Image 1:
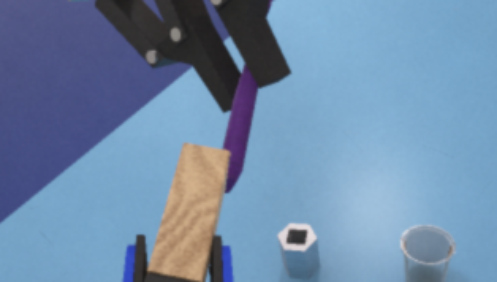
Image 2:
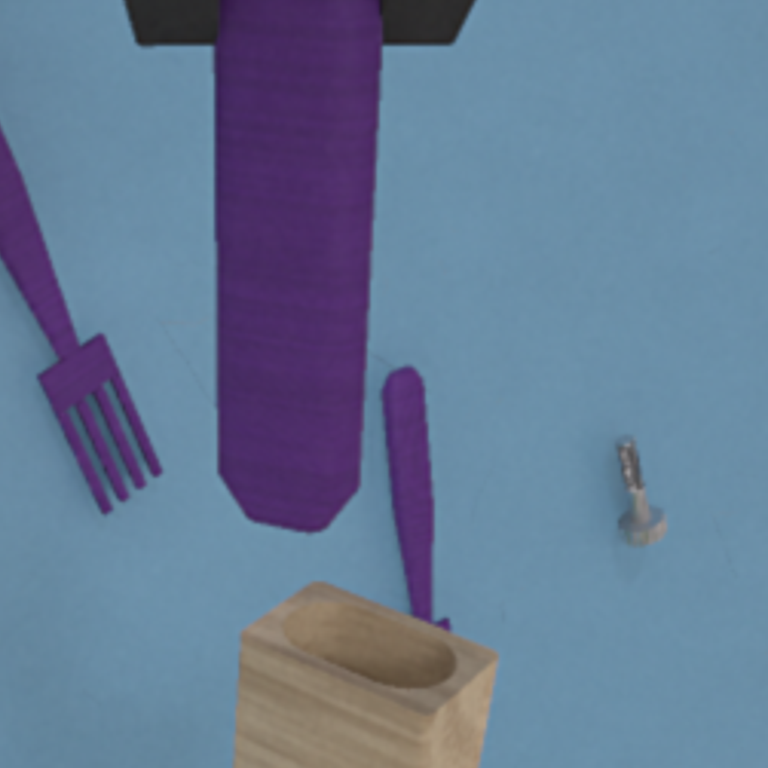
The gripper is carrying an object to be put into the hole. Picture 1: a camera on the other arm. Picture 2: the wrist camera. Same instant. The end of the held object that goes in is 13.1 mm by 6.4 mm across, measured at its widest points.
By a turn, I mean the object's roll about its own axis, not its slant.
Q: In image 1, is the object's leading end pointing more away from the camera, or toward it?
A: toward
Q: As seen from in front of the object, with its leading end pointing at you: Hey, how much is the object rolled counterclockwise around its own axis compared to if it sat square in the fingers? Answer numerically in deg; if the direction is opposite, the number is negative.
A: 26
